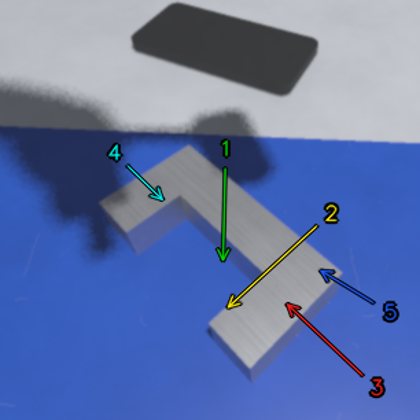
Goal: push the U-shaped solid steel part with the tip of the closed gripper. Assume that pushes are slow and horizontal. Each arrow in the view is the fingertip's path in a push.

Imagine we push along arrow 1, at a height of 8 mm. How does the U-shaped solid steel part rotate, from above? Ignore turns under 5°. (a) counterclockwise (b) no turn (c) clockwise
a
